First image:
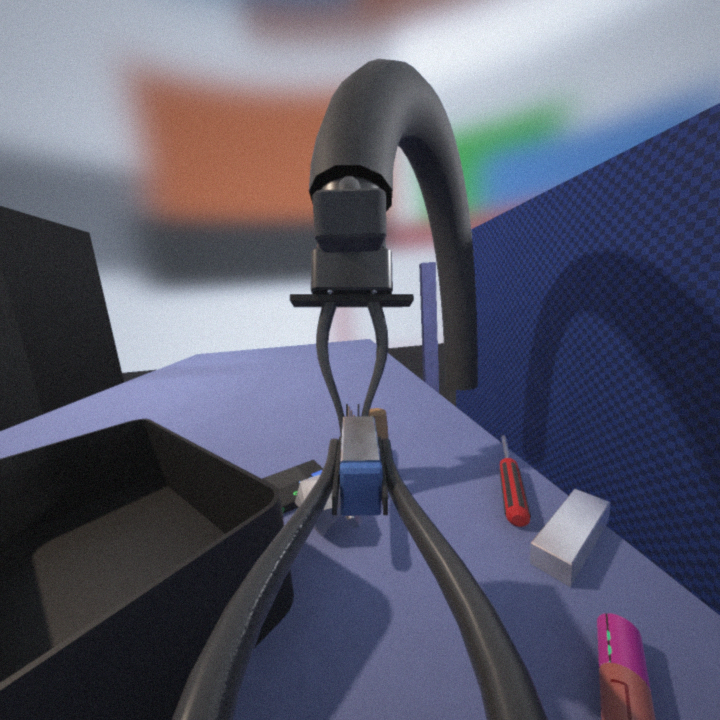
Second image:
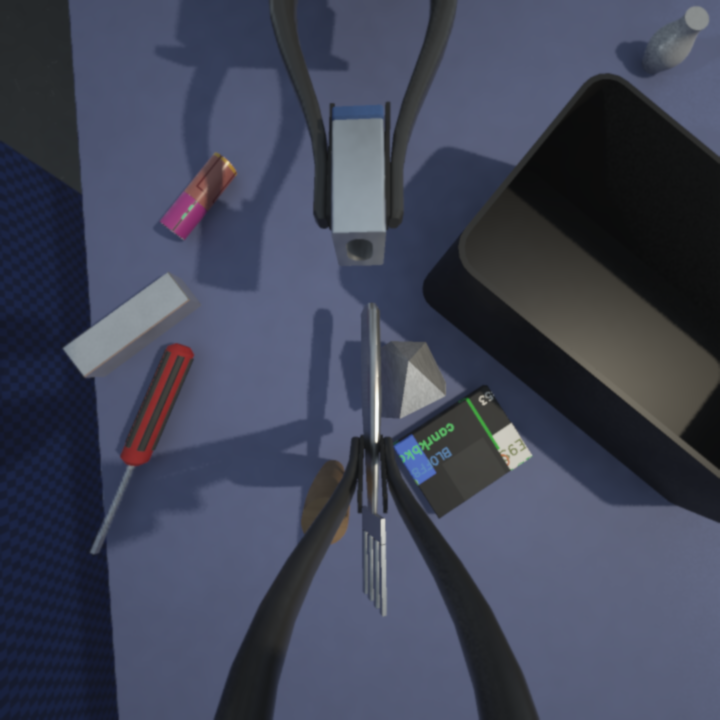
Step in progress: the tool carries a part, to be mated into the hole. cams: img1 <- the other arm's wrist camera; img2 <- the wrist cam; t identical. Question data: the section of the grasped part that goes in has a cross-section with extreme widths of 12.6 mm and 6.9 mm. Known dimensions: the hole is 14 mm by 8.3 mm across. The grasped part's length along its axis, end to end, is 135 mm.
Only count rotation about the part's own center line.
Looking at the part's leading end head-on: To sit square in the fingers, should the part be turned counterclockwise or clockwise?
Clockwise
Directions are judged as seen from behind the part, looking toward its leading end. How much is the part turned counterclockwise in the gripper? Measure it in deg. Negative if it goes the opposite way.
-28
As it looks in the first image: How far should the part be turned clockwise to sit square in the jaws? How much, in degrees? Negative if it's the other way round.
+28
